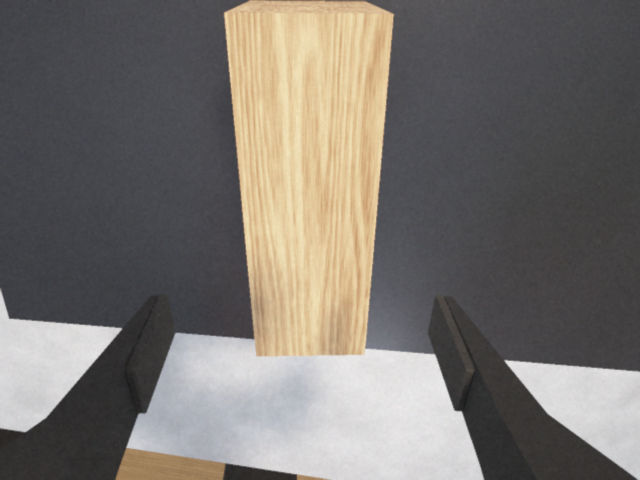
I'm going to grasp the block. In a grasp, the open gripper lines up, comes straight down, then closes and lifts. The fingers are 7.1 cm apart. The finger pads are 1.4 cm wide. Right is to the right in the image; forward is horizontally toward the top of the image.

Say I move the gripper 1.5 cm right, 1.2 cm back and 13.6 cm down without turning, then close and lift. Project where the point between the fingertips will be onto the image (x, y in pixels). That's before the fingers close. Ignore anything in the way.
[332, 167]

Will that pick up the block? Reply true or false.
false

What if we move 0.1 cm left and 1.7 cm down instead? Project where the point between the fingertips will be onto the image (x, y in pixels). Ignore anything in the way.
[301, 276]

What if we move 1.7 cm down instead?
[303, 276]

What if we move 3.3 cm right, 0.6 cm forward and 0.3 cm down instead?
[422, 287]
